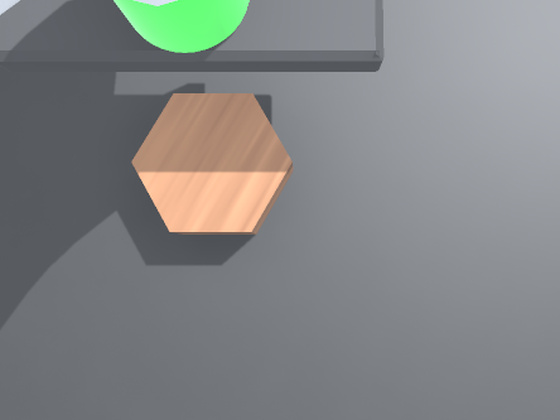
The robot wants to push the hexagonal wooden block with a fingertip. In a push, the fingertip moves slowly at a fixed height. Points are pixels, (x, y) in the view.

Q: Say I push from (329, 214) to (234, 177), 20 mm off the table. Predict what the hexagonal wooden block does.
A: It slides along with almost no turn.
